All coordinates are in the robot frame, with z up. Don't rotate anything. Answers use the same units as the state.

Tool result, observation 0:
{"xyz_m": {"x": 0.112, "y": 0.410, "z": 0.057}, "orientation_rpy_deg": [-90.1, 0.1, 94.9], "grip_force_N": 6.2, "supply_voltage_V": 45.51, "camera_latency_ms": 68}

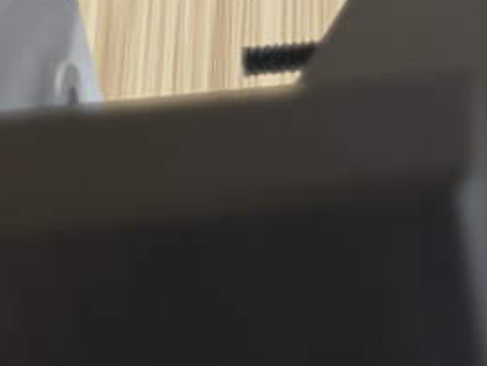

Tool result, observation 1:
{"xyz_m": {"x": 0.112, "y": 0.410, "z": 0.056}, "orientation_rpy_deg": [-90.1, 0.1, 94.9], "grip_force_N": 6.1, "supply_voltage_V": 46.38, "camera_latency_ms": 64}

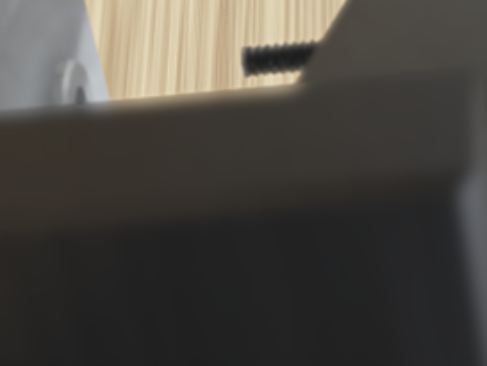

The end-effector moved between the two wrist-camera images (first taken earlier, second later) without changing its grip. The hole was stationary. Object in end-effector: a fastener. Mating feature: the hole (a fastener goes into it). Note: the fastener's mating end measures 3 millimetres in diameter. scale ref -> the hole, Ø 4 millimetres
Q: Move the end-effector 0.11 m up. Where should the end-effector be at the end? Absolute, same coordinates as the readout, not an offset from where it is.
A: {"x": 0.112, "y": 0.410, "z": 0.166}

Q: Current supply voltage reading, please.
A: 46.38 V
